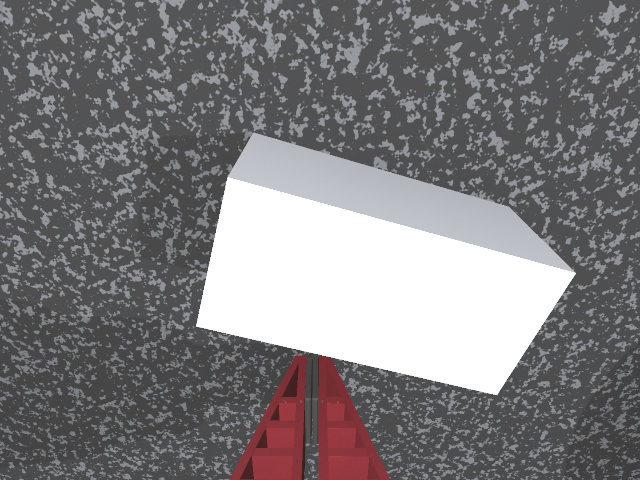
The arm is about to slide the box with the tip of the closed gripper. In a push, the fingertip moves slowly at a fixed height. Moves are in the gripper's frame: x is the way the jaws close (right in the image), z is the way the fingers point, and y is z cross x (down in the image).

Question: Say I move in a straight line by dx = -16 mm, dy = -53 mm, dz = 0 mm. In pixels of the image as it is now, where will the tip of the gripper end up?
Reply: [246, 211]

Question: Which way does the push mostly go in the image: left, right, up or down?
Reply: up

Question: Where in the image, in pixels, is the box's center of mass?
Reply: [371, 259]

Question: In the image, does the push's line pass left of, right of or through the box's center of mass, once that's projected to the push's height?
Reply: Left of it

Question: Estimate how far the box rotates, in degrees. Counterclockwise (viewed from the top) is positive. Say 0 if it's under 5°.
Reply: -36
